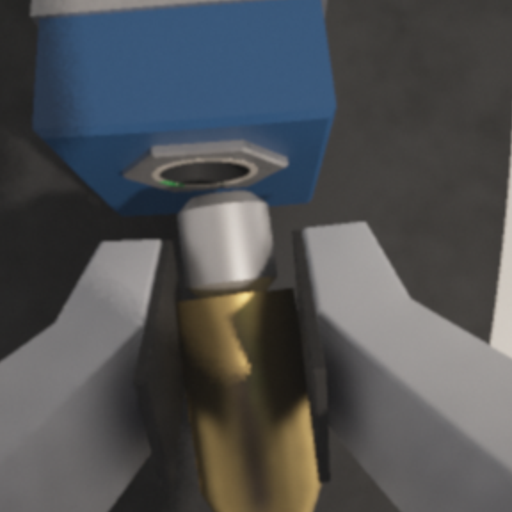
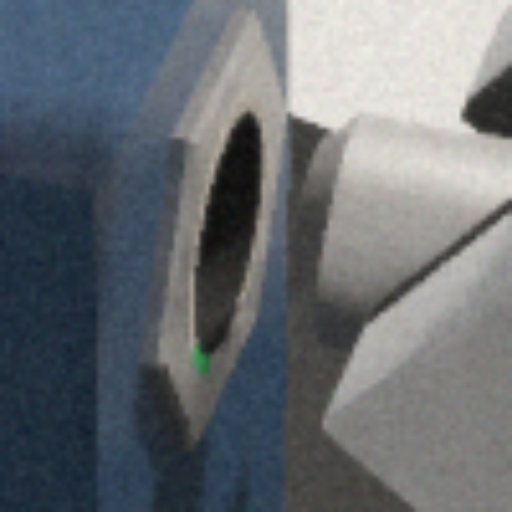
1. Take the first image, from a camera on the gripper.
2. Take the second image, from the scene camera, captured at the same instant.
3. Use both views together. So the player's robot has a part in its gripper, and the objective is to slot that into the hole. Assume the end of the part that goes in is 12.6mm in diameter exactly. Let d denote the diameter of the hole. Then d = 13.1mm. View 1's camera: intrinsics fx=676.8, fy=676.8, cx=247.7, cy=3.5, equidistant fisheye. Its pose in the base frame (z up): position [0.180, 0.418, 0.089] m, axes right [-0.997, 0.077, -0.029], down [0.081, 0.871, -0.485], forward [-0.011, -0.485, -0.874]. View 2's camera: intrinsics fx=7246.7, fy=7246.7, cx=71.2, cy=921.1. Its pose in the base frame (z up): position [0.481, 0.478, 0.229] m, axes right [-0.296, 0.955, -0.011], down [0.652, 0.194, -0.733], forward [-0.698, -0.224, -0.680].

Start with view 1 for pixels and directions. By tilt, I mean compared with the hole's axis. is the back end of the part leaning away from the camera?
yes
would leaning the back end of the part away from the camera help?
no
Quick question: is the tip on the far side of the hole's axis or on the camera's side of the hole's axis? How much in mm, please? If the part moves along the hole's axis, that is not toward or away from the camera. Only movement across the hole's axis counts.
camera's side, 0.2 mm
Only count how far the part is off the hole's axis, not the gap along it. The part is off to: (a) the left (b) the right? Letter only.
b
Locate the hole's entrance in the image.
x=204, y=173
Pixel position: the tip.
x=220, y=197
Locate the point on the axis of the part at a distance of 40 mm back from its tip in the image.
x=260, y=476
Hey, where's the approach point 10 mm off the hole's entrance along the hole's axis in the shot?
x=209, y=242
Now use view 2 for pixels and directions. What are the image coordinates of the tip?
x=306, y=222
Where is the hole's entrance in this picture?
x=227, y=233
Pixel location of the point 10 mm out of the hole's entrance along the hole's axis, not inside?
x=410, y=266
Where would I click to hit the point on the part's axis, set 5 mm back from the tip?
x=398, y=240
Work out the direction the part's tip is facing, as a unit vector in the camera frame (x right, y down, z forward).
[-0.97, -0.20, 0.14]
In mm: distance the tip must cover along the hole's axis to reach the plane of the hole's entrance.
3.7 mm
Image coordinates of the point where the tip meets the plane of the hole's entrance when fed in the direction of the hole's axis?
x=238, y=209
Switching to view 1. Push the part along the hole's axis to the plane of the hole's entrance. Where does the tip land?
x=218, y=172
